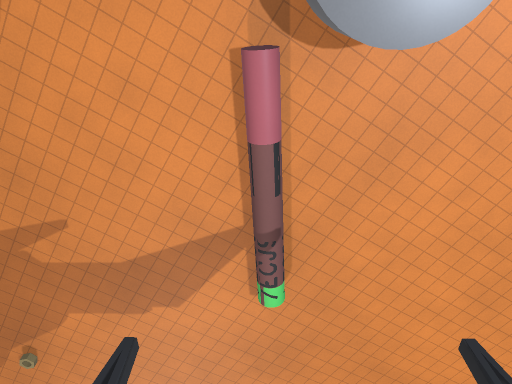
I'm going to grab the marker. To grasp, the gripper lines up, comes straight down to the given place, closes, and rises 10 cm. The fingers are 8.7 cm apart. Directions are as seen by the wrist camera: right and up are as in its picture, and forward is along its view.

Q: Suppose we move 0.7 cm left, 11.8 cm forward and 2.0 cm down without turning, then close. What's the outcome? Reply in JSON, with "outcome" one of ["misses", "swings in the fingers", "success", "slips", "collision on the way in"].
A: {"outcome": "success"}

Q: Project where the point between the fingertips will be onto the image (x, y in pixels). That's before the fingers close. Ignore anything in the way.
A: (263, 294)
